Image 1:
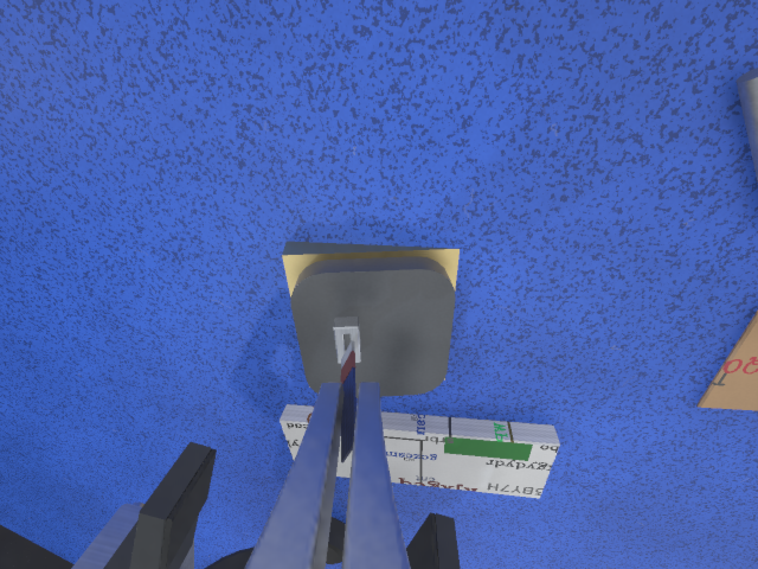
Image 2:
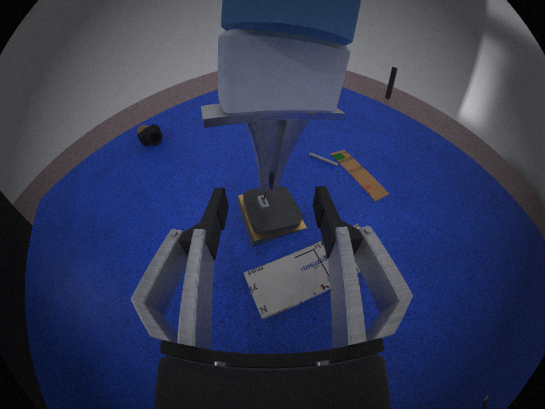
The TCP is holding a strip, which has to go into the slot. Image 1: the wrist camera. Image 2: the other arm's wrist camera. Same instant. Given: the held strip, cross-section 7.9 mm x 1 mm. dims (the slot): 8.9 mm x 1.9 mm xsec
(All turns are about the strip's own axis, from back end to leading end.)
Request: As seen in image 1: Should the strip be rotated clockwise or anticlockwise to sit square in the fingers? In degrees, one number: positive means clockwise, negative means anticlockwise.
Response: -26.4
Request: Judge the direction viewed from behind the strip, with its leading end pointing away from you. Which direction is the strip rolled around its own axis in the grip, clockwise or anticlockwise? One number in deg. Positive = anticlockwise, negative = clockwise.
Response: -26.4
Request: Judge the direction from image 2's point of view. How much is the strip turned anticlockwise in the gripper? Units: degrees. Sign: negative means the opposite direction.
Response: -26.4
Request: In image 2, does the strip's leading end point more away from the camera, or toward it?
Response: away
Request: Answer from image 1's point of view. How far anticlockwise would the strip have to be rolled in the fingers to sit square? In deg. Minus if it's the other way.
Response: 26.4
